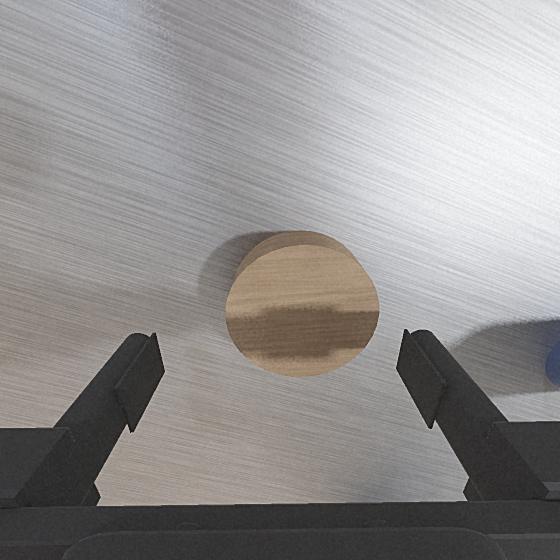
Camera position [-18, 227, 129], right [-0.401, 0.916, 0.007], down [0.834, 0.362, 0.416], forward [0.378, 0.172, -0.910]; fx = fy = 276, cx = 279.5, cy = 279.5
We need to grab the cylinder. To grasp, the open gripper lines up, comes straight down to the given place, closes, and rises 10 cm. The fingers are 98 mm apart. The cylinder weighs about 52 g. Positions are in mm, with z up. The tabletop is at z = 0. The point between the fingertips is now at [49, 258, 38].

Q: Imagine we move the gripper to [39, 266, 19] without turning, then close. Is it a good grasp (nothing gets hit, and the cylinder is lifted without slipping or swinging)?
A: Yes.

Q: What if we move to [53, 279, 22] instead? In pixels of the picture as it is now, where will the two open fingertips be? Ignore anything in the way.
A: [214, 350] and [417, 348]

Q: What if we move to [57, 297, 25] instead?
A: [246, 372] and [447, 369]

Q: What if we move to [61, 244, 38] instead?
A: [123, 362] and [357, 360]

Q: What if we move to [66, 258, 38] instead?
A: [151, 380] and [378, 377]

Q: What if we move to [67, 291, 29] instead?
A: [228, 388] and [429, 385]

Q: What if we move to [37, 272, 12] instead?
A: [216, 309] and [417, 306]
